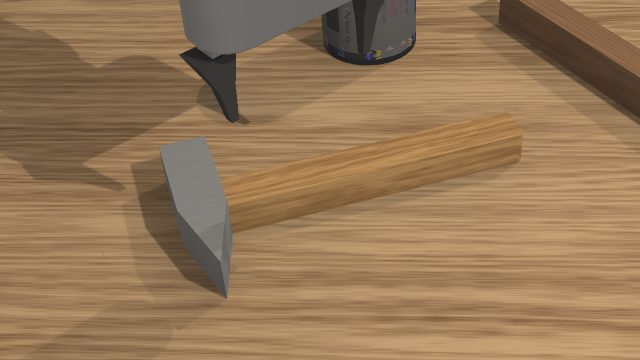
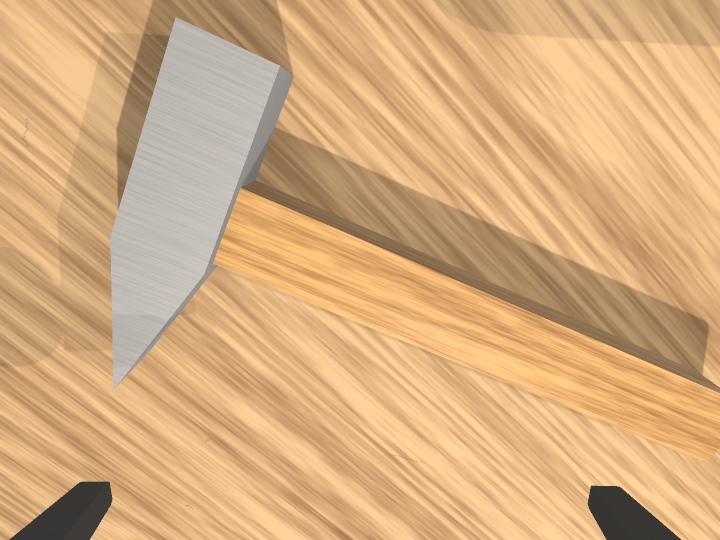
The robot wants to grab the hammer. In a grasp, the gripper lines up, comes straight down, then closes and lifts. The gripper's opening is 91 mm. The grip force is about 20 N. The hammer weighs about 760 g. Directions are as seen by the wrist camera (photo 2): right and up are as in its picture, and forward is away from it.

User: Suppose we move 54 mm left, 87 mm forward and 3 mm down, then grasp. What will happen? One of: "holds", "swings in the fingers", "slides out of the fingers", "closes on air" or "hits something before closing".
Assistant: closes on air

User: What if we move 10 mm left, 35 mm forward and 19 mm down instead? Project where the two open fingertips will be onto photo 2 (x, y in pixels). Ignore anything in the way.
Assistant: (143, 499) and (488, 502)
